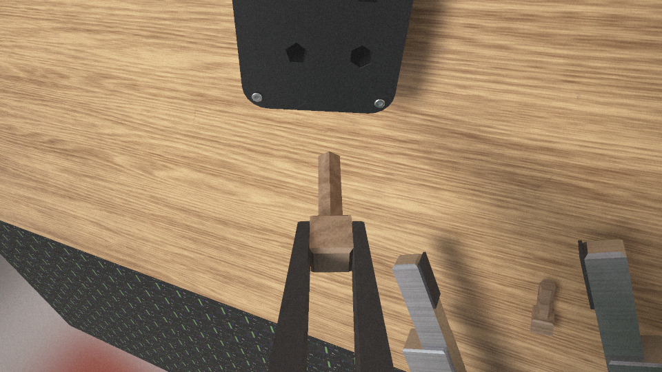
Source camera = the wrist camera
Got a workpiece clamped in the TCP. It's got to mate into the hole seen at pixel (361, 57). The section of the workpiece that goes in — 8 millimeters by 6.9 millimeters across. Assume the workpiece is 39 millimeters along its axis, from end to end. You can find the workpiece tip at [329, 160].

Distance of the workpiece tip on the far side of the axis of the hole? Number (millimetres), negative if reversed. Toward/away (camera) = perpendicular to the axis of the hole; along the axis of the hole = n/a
16.8

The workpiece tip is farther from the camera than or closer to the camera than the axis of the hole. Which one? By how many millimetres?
farther, 16.8 mm

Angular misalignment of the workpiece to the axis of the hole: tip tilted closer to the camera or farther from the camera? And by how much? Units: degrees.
closer, 2 degrees

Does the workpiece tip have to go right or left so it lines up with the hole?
right

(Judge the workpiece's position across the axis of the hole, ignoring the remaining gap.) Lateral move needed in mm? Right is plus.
11.9 mm

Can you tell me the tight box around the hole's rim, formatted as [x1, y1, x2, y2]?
[350, 46, 372, 67]

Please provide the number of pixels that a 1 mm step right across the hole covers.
2.8

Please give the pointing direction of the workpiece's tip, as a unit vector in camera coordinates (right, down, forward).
[-0.02, -0.74, 0.68]

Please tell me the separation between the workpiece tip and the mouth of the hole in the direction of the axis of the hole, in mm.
35.5 mm

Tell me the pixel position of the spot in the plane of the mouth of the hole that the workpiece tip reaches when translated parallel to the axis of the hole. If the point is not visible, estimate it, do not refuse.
[330, 98]
